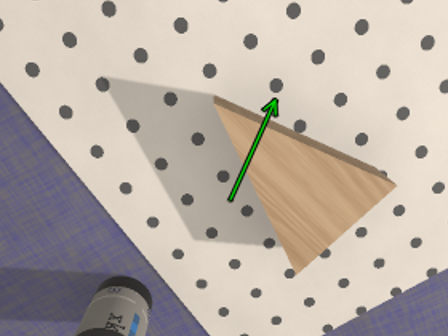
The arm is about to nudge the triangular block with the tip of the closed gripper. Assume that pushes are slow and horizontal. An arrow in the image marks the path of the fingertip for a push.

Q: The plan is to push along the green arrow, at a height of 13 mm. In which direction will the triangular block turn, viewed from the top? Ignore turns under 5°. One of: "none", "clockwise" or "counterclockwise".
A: clockwise
